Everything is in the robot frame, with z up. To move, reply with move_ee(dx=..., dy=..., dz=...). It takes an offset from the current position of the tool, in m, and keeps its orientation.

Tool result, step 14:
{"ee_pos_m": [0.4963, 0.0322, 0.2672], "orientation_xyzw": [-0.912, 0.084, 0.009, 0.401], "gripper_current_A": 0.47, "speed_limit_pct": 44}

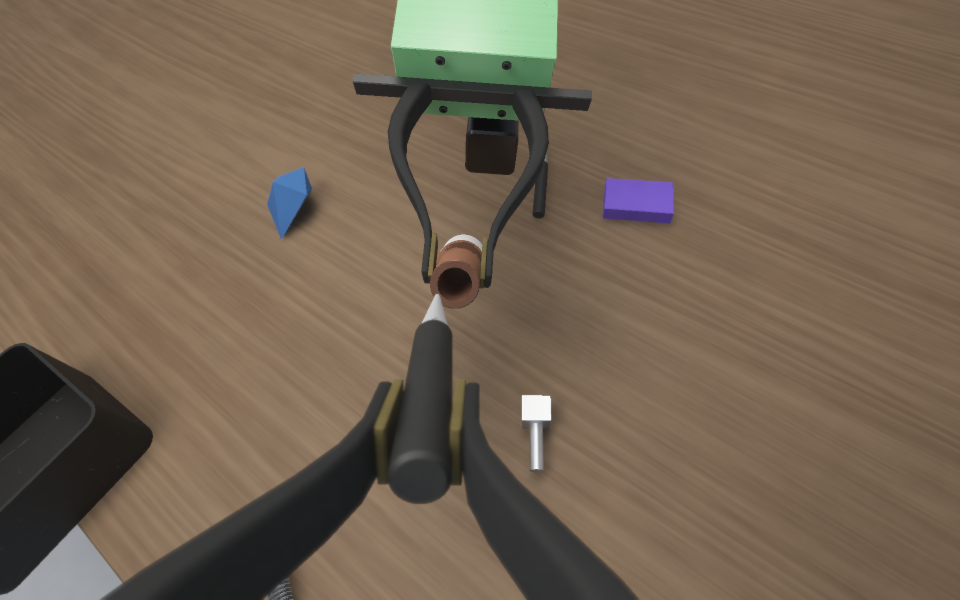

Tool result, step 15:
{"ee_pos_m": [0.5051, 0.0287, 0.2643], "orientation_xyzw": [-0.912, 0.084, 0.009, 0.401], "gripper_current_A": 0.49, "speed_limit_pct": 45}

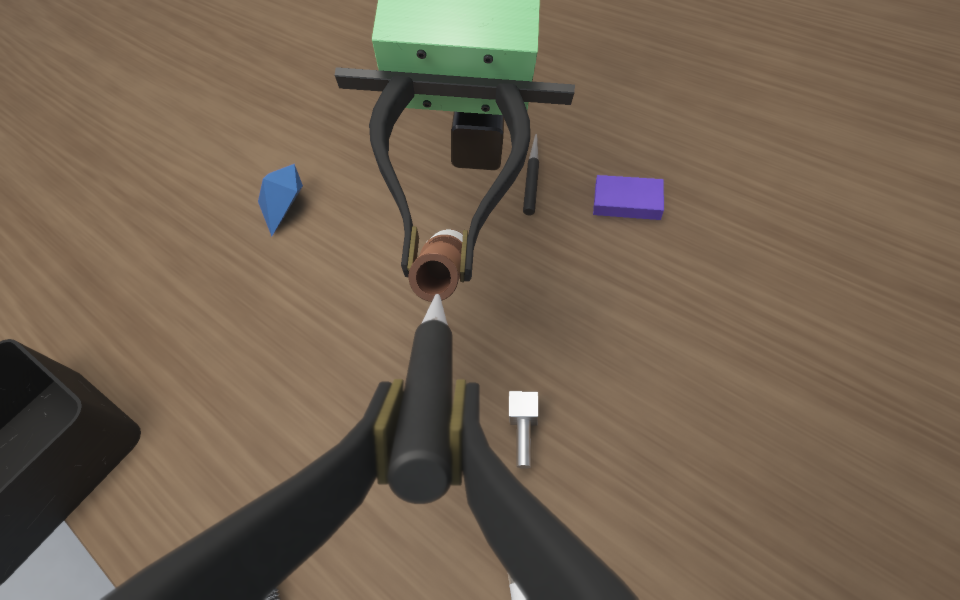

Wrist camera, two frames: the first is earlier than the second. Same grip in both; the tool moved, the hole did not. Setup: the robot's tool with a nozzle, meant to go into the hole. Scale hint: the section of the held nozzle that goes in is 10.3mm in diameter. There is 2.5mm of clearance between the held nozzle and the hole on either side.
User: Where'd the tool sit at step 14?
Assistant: [0.4963, 0.0322, 0.2672]
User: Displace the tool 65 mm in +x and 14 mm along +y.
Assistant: move_ee(dx=0.0650, dy=0.0140, dz=0.0000)
